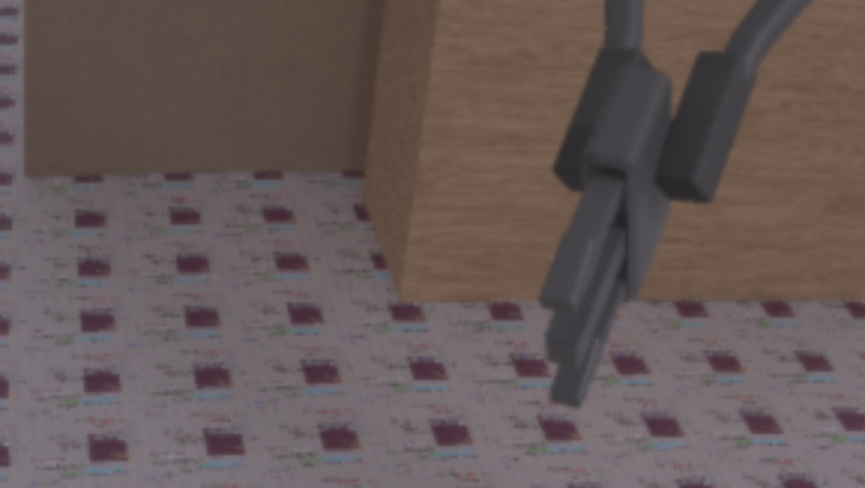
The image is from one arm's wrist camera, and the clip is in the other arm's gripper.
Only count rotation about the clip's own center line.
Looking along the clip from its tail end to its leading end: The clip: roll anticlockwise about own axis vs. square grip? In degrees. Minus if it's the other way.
20.4
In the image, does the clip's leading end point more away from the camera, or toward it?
Toward
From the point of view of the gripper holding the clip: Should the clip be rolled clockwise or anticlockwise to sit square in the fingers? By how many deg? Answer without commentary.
20.4° clockwise
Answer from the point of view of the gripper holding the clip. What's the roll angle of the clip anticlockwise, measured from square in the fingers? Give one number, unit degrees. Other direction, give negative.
20.4
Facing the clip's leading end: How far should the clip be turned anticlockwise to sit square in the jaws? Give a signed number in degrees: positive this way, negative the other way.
20.4
